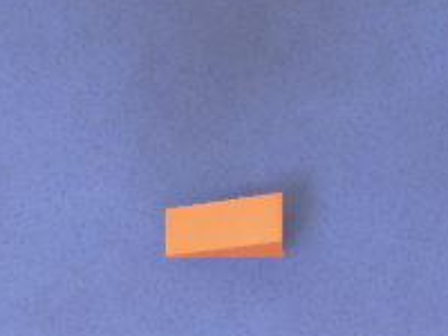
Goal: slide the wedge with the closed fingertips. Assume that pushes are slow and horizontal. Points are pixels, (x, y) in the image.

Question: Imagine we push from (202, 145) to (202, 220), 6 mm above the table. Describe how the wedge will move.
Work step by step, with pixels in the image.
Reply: In the image, it goes mostly down.
The center of mass is at (239, 228).
The push's line passes left of the center of mass.
Pushing down, left of the center of mass, turns it counterclockwise.
Answer: It slides, and turns counterclockwise by about 35° (seen from above).
